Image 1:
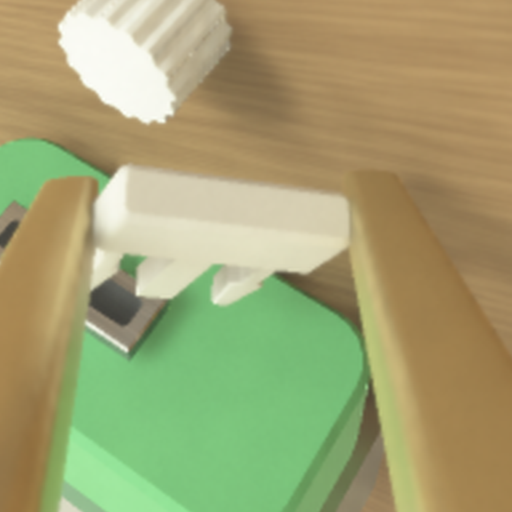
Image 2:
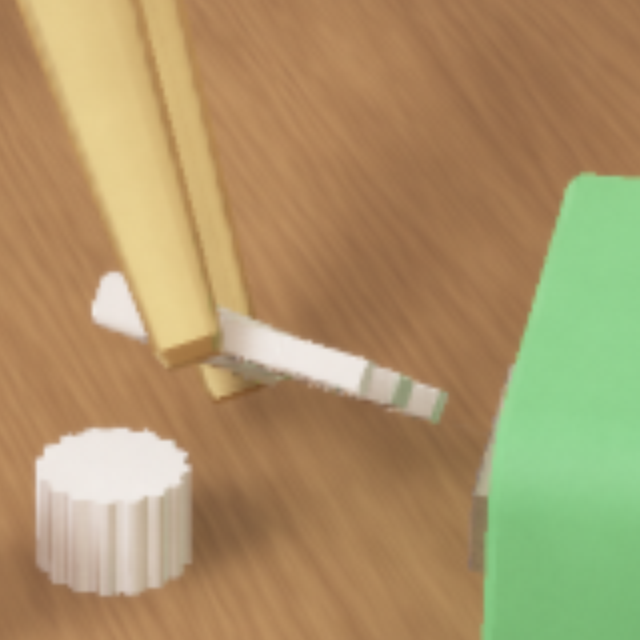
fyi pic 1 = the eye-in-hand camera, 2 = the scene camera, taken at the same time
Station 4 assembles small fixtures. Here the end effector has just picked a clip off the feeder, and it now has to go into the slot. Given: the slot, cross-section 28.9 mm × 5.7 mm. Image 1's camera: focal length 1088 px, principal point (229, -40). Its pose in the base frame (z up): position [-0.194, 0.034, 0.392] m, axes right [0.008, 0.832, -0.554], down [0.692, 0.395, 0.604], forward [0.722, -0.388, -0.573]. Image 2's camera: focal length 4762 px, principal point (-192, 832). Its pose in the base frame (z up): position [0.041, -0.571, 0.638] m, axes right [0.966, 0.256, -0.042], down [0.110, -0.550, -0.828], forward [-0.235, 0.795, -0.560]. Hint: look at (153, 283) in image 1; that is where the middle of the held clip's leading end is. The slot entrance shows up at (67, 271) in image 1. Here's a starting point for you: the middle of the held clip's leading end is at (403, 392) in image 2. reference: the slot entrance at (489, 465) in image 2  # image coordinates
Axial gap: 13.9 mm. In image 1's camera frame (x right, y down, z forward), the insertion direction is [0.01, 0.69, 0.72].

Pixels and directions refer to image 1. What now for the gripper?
Swing the clip's back end 16° left and 17° farther from the camera, pivoting on its leading end. Roll it 35° clockwise, as seen from its back end. Shift the clip 13.2 mm left and 13.1 mm farther from the camera. Then guide it straight in.
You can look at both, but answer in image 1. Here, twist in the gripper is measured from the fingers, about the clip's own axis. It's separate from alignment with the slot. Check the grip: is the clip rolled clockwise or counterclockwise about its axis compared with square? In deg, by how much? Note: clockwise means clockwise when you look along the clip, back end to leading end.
Clockwise, 2°
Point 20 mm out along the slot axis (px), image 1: (53, 209)
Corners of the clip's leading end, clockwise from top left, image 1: (75, 261), (229, 277), (228, 305), (73, 290)
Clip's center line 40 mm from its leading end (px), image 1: (239, 205)
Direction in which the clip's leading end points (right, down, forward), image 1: [-0.33, 0.49, 0.81]
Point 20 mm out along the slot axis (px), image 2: (333, 451)
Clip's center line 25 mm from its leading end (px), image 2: (244, 344)
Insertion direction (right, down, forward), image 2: [0.97, 0.11, -0.24]
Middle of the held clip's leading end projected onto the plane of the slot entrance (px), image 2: (509, 402)
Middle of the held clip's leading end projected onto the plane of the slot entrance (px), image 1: (158, 324)
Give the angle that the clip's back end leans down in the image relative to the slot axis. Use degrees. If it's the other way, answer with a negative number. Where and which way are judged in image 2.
-11
